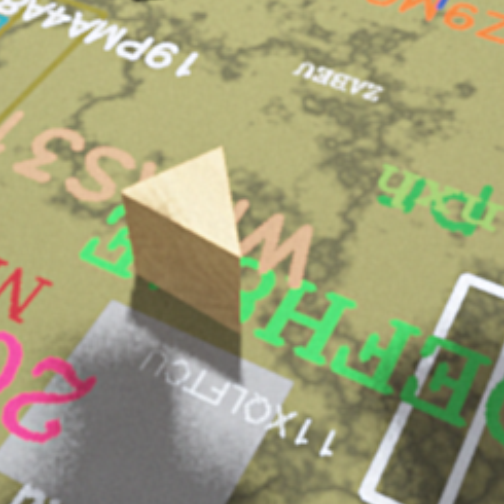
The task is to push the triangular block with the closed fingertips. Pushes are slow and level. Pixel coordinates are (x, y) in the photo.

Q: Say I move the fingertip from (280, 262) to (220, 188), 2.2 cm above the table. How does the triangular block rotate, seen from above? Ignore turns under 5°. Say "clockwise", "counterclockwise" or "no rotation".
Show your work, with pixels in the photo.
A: In the photo, it goes mostly up.
The center of mass is at (197, 239). Projected to the push's height, it's at (196, 229).
The push's line passes right of the center of mass.
Pushing up, right of the center of mass, turns it counterclockwise.
Answer: counterclockwise
